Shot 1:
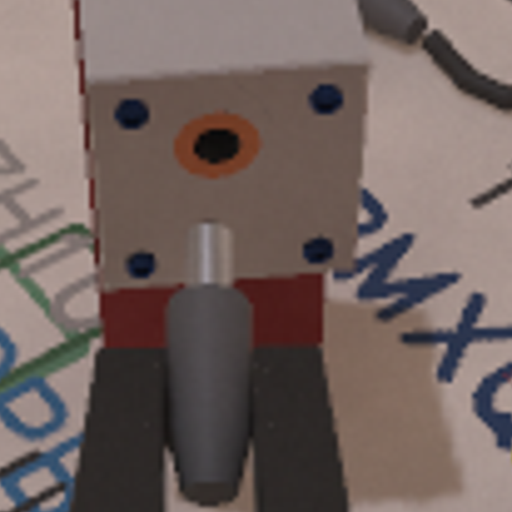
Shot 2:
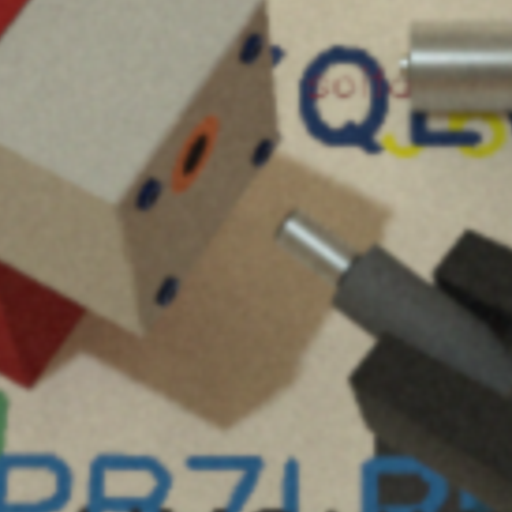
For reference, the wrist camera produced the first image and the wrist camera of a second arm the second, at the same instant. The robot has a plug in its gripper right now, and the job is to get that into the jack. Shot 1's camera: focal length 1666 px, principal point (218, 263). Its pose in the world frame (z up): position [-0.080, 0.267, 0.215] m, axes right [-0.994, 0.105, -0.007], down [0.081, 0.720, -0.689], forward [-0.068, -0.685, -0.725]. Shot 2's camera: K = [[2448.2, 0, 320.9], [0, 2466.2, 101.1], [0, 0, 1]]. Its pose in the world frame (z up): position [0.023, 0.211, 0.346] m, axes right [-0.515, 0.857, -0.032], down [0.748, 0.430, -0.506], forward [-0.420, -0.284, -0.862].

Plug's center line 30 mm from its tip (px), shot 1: (209, 450)
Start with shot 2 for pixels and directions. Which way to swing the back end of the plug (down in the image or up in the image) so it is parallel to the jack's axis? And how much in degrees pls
Up, 9°
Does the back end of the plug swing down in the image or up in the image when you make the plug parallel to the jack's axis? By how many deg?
Up, 9°
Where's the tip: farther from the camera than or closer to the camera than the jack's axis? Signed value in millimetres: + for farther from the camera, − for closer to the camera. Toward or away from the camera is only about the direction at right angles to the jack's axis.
-1.1
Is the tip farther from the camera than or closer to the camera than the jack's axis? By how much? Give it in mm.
Closer, 1.1 mm
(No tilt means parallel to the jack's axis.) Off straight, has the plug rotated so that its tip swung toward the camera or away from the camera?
Toward the camera
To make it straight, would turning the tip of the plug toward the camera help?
No
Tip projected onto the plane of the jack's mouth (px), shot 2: (183, 169)
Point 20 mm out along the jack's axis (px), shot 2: (327, 224)
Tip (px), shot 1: (208, 230)
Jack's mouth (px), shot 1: (217, 145)
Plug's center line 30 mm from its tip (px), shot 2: (475, 365)
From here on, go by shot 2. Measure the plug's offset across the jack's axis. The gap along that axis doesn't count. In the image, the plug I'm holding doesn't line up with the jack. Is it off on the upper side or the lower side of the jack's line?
lower
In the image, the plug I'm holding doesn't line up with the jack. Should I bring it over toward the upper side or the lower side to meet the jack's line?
upper
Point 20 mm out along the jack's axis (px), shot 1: (234, 258)
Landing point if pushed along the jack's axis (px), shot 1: (196, 146)
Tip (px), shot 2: (284, 222)
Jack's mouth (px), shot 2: (194, 154)
